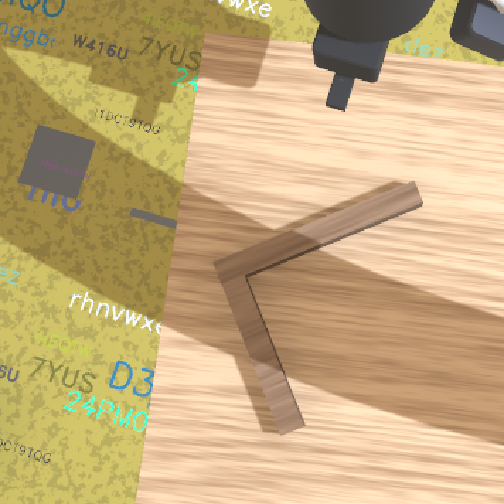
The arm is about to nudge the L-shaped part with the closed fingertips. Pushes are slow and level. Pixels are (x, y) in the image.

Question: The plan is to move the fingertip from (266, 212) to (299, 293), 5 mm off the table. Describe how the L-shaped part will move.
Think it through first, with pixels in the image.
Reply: In the image, it goes mostly down.
The center of mass is at (295, 284).
The push's line passes through the center of mass.
Pushing down, through the center of mass, slides it with almost no turn.
Answer: It slides along with almost no turn.
